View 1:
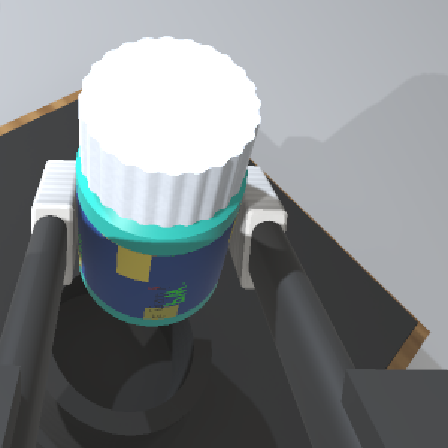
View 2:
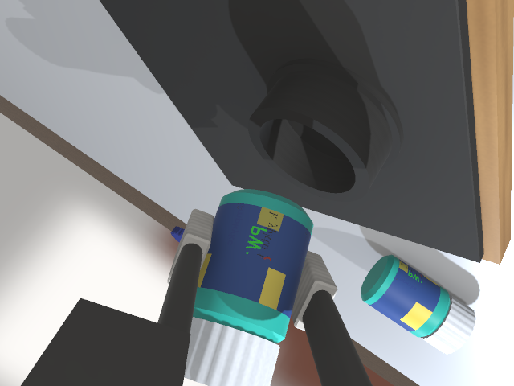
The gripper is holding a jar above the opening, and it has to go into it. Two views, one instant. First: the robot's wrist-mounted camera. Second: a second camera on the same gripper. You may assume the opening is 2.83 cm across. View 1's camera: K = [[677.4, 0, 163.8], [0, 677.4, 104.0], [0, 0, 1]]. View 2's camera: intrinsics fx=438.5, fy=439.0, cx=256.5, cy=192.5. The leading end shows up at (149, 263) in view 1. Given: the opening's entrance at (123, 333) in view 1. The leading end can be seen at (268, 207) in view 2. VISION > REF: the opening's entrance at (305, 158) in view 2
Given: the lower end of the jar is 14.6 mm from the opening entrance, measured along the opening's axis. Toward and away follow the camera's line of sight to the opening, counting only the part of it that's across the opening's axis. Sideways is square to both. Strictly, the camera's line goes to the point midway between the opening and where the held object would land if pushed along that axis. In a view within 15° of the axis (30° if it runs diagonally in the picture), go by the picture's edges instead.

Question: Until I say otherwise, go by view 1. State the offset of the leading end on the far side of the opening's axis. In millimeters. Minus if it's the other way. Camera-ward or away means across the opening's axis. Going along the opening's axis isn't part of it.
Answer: +5.8

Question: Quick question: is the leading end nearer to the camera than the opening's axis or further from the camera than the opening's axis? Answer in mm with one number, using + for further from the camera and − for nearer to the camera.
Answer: +5.8

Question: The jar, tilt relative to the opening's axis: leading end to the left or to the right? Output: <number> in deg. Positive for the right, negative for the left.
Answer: +12

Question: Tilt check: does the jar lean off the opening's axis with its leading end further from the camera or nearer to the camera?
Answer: further

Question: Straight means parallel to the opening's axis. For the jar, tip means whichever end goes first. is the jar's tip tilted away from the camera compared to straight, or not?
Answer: yes
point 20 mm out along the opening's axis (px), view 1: (160, 282)
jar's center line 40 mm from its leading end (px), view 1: (167, 121)
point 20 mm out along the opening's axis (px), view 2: (265, 219)
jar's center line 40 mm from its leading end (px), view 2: (221, 365)
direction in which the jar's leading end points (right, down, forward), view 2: [0.28, -0.89, 0.37]
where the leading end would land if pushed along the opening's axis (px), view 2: (296, 166)
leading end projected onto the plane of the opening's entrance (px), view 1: (124, 300)
